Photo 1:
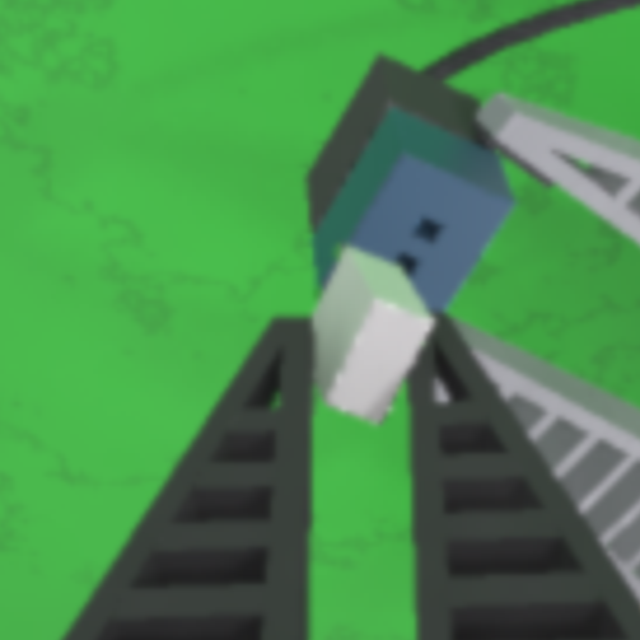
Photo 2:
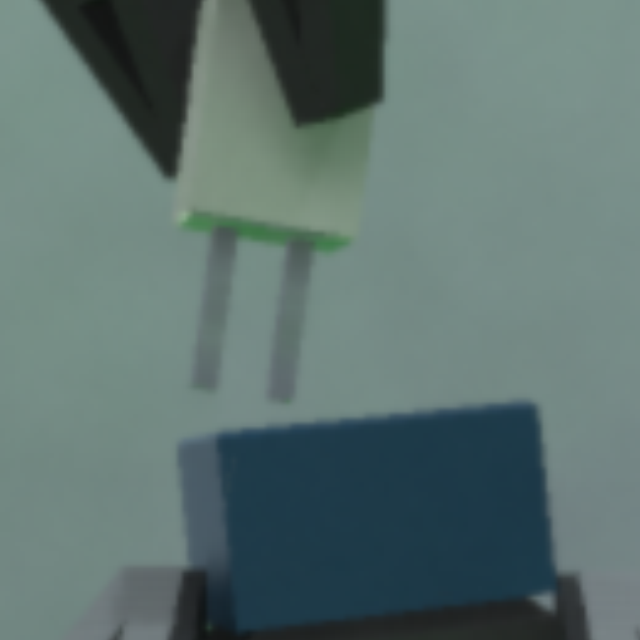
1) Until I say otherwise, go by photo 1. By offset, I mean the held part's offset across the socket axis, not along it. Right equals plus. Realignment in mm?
9.5 mm

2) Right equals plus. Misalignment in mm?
-9.5 mm

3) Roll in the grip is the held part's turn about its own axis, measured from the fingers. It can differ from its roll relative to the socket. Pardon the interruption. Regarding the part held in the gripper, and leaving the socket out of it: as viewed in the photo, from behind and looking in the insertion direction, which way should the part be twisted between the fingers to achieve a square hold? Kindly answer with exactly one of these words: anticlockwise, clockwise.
anticlockwise

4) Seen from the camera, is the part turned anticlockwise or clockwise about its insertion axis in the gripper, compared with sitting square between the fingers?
Clockwise

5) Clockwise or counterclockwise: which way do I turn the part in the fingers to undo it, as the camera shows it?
counterclockwise

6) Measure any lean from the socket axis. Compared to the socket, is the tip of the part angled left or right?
Left.

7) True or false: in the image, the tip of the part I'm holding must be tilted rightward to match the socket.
True

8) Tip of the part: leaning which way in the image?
Left

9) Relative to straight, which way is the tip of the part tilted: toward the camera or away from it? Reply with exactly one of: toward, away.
away
